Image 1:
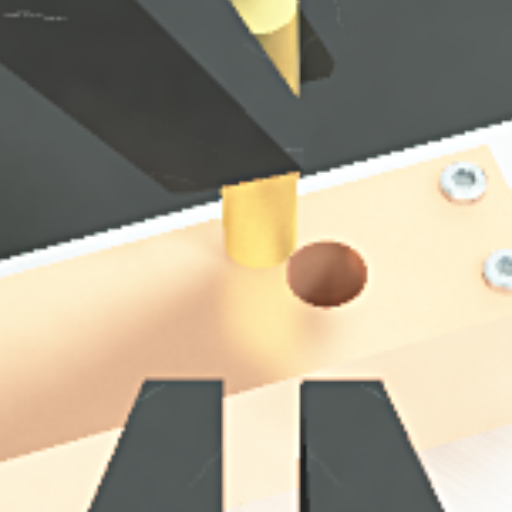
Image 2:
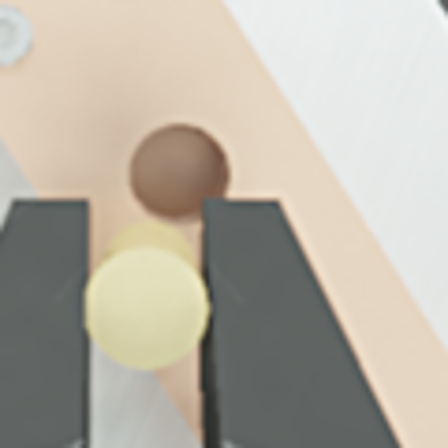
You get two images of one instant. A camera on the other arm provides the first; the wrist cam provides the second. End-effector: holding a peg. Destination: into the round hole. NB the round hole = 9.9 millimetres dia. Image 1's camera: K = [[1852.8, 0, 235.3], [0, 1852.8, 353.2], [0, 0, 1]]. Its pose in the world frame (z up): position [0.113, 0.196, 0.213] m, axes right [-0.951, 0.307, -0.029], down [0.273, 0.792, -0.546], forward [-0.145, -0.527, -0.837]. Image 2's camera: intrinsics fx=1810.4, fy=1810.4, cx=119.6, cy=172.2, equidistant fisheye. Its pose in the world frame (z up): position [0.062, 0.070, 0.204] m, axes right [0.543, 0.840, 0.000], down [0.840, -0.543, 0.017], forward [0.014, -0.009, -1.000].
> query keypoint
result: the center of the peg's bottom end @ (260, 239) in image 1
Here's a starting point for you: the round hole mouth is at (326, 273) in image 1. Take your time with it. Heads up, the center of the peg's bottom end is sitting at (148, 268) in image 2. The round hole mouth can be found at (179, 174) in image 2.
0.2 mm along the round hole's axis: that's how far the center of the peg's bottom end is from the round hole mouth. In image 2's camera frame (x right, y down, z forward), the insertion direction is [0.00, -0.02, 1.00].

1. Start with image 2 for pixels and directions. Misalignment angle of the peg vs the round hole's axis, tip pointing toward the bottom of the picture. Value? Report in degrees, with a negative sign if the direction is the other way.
0
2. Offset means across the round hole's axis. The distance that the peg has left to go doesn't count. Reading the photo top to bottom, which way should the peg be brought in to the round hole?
Toward the top
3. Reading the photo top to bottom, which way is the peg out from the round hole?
Toward the bottom
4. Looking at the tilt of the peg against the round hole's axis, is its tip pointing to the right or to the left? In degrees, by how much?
Right, 1°
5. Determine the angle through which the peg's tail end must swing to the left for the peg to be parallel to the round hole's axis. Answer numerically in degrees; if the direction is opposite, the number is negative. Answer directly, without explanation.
-1
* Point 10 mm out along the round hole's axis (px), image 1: (327, 223)
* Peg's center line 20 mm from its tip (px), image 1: (257, 130)
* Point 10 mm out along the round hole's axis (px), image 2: (183, 176)
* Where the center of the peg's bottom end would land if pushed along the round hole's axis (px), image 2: (148, 268)
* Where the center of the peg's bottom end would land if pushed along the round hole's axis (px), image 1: (260, 240)
